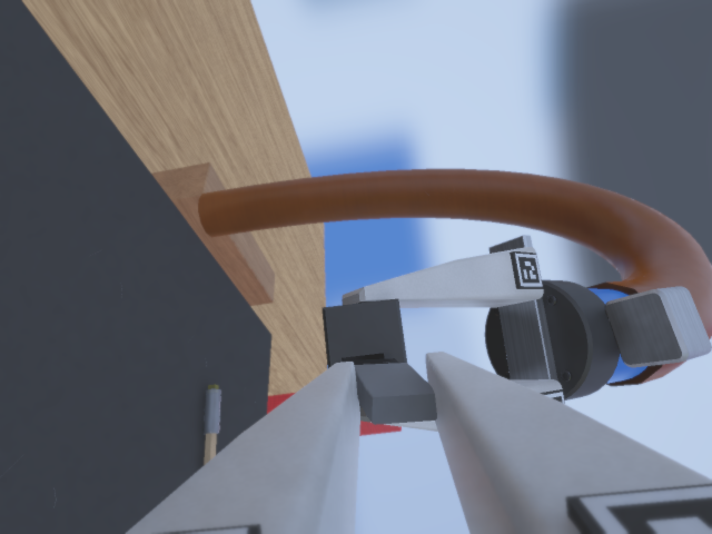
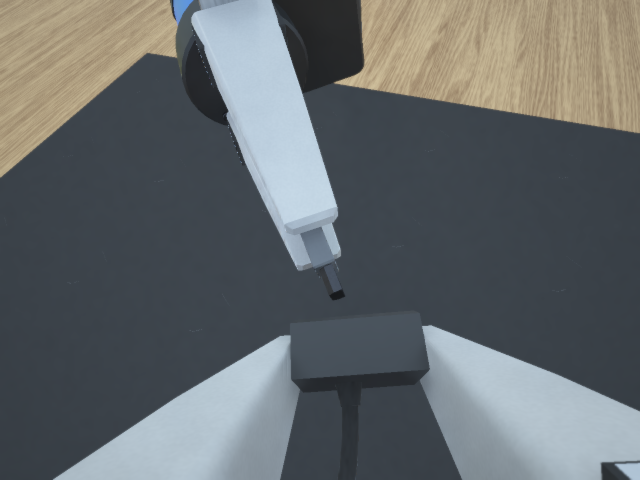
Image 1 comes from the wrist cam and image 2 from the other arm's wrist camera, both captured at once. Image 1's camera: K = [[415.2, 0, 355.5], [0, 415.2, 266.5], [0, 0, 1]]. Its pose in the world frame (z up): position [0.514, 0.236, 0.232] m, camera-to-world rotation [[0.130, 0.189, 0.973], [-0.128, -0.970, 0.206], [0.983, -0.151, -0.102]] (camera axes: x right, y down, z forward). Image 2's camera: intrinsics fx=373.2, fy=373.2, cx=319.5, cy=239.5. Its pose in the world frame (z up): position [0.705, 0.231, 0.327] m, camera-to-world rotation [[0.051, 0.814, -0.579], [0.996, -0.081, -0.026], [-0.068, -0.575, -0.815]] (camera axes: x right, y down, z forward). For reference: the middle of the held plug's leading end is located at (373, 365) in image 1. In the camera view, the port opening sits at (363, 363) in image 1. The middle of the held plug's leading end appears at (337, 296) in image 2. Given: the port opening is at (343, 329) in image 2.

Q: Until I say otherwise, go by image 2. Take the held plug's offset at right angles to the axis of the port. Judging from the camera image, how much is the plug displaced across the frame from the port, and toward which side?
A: 1.0 mm toward the left
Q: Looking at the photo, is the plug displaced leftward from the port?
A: Yes
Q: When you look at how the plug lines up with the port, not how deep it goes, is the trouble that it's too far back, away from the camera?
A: No
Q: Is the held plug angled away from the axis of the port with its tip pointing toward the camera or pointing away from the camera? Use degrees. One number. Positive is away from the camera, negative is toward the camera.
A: 10
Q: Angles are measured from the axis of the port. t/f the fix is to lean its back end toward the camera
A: false
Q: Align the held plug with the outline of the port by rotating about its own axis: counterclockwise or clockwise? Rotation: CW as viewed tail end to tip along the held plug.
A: counterclockwise
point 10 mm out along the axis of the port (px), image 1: (363, 363)
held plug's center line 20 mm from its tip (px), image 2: (315, 240)
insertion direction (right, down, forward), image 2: [0.06, 0.87, -0.48]
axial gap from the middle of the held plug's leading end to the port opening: 10.0 mm
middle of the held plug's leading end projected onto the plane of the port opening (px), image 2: (340, 327)
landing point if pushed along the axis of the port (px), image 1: (372, 365)
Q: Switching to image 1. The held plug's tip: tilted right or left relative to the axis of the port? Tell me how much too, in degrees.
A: left, 11°
